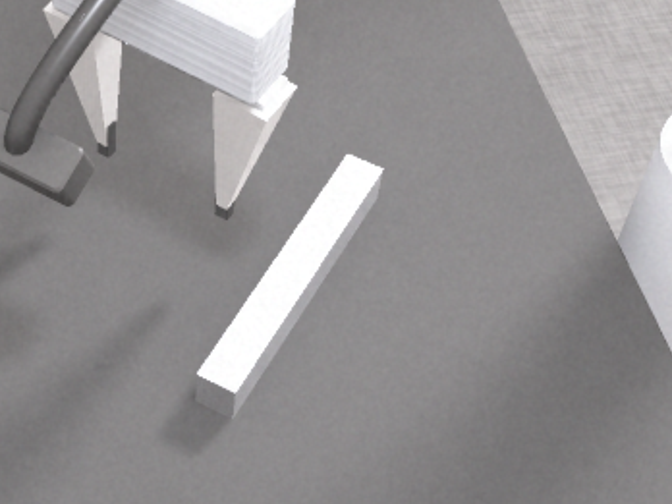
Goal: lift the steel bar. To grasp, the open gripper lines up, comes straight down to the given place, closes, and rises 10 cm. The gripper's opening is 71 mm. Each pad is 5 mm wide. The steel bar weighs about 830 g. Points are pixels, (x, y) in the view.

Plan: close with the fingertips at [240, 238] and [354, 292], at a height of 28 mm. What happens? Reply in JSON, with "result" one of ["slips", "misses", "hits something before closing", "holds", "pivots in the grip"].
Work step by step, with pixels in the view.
Way in: clear.
Between the pads: nothing. They close 2 mm short of it.
Answer: {"result": "misses"}
